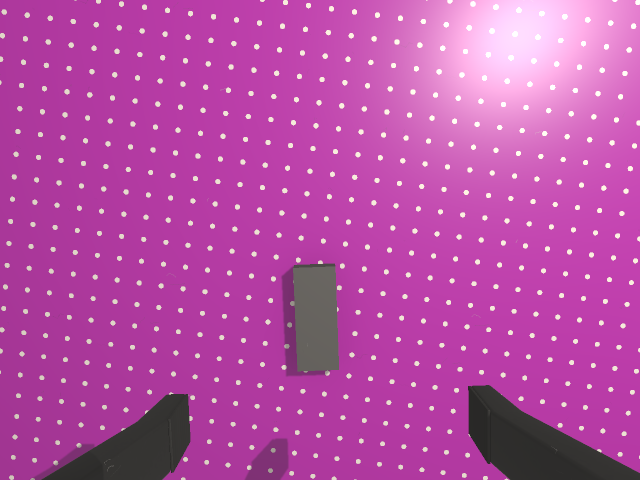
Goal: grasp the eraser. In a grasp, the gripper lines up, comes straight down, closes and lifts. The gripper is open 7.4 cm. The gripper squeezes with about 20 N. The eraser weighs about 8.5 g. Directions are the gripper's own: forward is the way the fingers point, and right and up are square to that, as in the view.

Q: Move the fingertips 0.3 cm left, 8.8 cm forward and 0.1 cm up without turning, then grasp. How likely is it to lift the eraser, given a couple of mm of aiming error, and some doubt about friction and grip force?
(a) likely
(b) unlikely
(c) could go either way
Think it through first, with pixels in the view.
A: Open fingertips: (238, 326) and (401, 321)
Their height above the table: 1.9 cm
Way in: clear.
Between the pads: nothing. They close 0.8 cm short of it.
Answer: b

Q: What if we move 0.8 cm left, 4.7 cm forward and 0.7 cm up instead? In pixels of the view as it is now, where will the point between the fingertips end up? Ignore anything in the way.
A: (304, 338)

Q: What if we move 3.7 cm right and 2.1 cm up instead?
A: (466, 333)

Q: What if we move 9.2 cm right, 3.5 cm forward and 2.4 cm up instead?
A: (600, 288)
